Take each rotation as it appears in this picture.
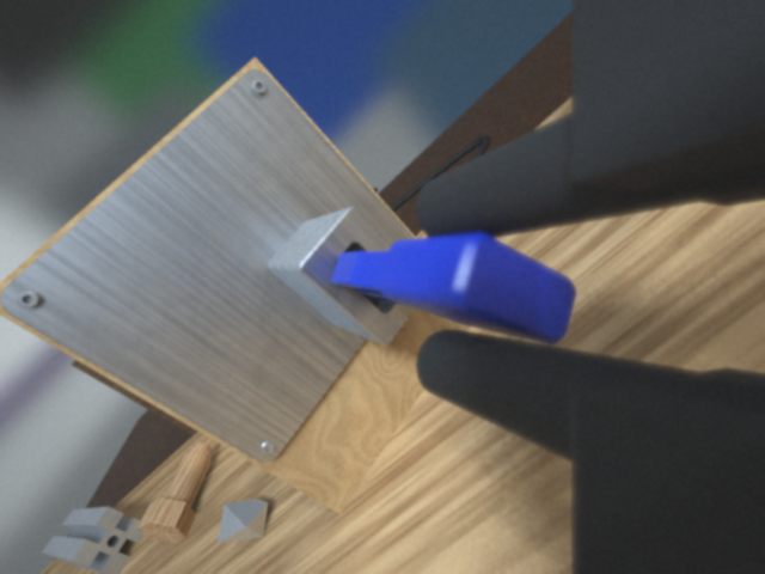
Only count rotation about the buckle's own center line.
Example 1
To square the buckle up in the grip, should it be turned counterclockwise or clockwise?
Counterclockwise
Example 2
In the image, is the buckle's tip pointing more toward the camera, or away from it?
Away
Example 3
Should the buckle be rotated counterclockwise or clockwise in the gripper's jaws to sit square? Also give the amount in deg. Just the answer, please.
Counterclockwise, 18 degrees
